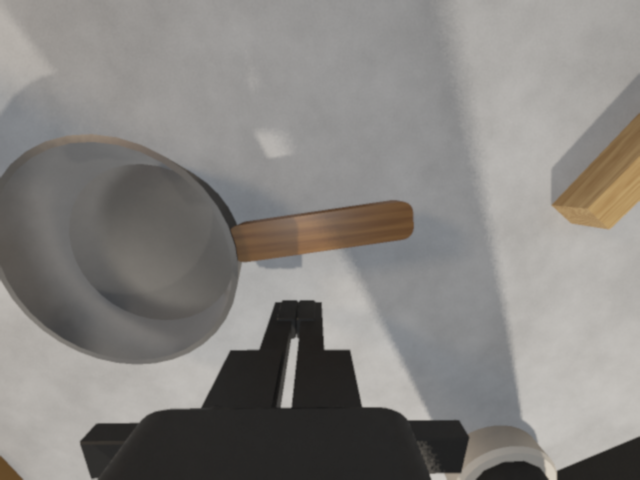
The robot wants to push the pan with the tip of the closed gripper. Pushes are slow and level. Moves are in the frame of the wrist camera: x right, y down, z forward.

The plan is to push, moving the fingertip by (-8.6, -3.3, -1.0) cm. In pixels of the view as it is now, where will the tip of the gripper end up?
(154, 259)

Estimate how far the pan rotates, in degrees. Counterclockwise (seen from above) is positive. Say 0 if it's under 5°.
0
